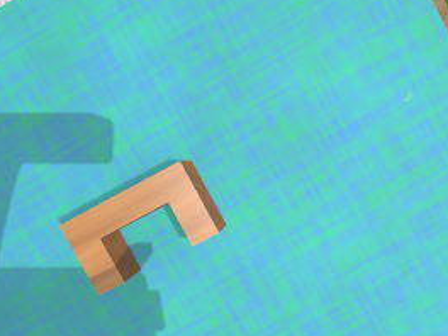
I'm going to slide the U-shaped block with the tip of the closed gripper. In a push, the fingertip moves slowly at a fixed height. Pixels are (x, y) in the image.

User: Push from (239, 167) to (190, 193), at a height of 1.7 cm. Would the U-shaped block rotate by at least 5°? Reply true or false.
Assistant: false
